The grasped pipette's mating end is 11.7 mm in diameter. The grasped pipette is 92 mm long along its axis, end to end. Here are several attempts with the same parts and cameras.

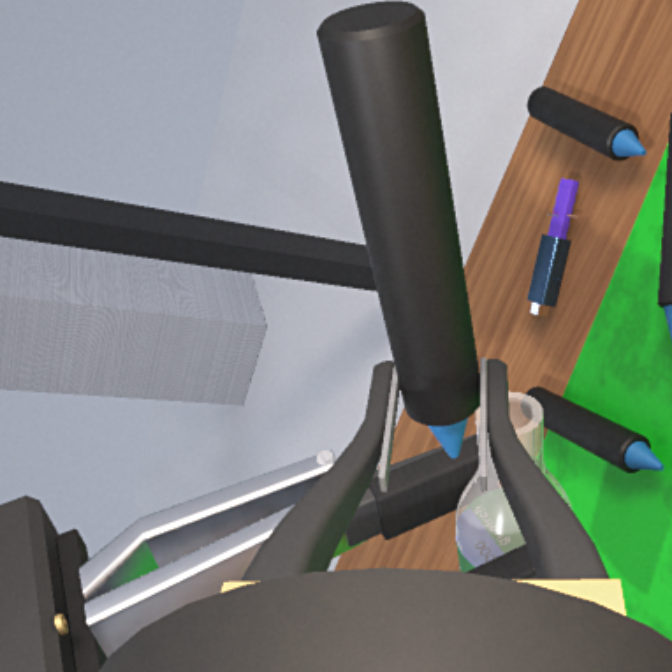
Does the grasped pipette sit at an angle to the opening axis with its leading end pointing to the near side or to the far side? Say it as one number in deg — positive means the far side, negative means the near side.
1
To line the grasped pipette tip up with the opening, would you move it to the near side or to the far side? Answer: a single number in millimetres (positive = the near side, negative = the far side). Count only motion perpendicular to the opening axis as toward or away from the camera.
-24.4
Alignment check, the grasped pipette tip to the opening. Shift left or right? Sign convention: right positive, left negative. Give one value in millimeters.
13.5

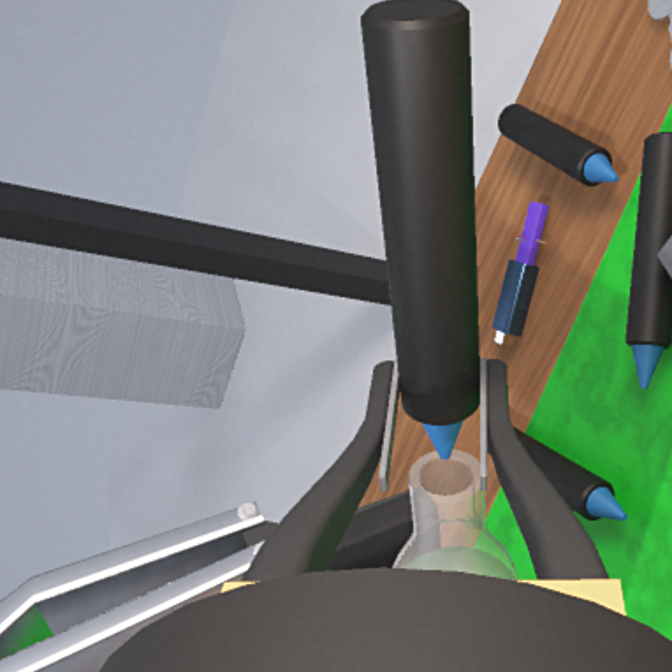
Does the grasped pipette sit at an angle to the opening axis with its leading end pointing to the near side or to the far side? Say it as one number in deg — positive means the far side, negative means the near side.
0
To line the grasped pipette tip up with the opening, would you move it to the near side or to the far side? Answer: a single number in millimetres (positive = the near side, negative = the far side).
0.0
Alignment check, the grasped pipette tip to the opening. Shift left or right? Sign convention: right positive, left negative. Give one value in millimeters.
0.0

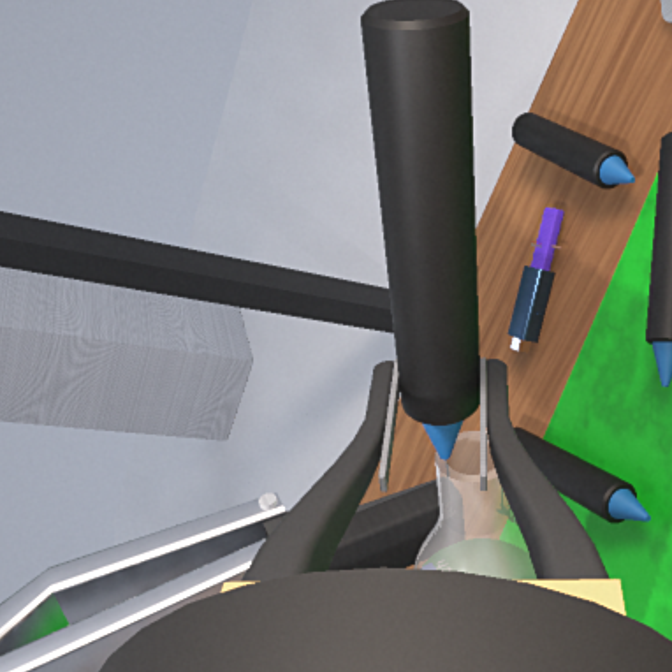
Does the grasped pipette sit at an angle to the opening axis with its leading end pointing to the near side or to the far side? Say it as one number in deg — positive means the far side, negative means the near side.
2
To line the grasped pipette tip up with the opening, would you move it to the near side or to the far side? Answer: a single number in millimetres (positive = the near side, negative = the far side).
0.3
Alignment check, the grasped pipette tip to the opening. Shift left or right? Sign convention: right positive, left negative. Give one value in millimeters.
6.3

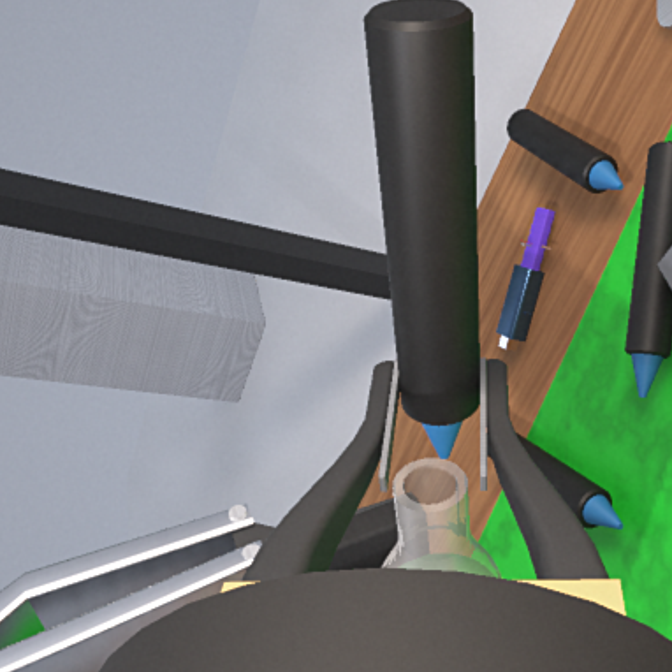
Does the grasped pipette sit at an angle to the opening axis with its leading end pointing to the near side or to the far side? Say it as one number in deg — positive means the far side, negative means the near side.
0
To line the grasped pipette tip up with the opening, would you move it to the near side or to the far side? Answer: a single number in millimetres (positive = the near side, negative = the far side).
0.1
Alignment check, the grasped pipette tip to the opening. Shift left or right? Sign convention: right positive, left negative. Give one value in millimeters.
-3.6

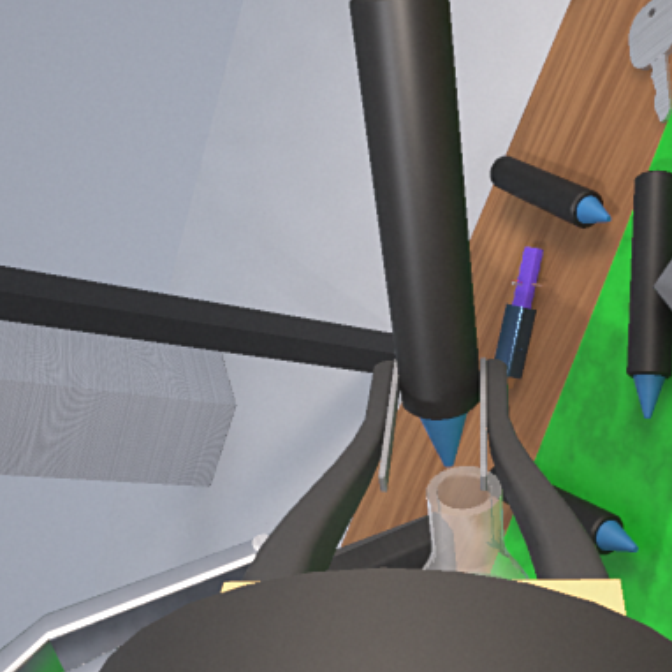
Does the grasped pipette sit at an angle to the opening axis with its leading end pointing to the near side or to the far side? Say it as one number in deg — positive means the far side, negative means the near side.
-6
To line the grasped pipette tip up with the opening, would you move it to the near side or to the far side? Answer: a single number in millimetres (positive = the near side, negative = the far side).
-3.2
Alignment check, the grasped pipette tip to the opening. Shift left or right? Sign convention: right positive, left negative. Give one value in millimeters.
2.9

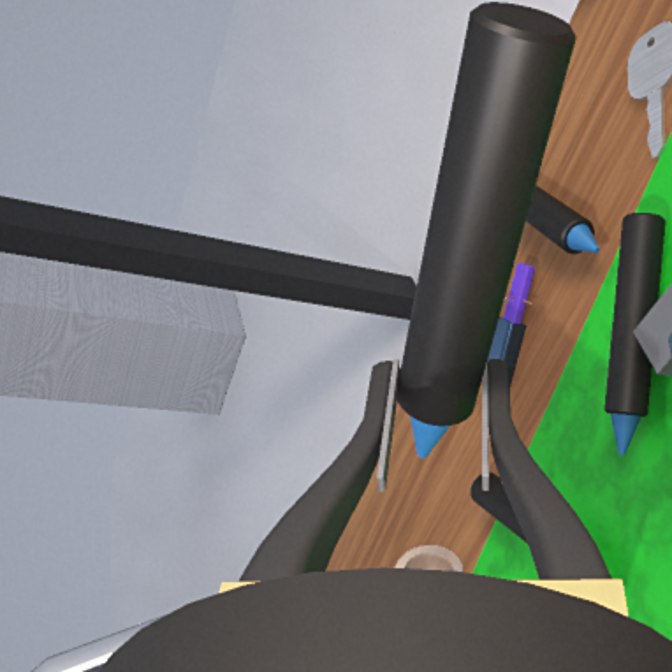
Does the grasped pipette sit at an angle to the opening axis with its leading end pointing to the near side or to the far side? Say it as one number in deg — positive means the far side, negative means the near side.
2
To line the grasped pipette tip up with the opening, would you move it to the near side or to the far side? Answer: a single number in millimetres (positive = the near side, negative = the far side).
2.6
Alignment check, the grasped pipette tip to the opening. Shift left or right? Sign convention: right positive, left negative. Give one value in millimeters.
-1.2

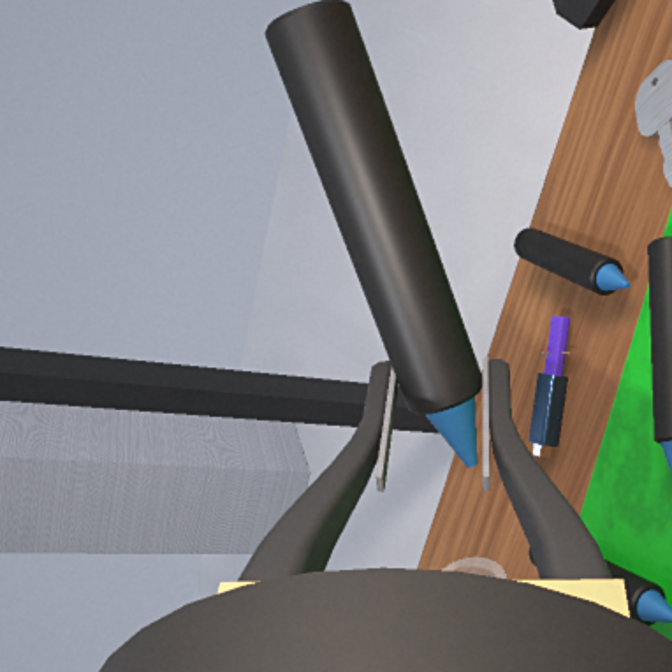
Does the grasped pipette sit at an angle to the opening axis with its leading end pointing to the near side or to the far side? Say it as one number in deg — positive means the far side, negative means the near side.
-14
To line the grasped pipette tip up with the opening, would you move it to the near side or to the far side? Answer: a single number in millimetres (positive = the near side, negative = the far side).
-1.0
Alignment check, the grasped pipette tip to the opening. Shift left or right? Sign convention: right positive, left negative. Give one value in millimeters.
-5.5

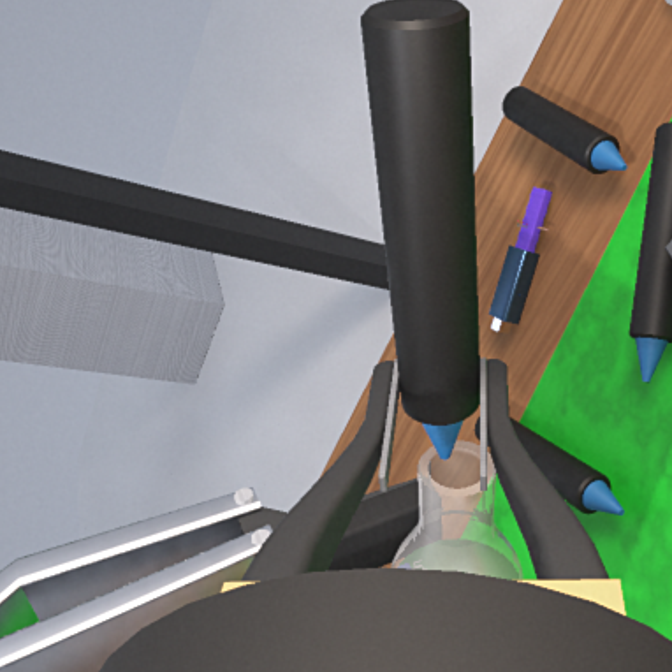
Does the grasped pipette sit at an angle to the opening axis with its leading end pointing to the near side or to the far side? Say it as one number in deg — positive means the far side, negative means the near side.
-1
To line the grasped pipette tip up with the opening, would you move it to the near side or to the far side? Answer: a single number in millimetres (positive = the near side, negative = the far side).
3.3
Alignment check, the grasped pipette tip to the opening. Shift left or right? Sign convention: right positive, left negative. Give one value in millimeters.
2.6
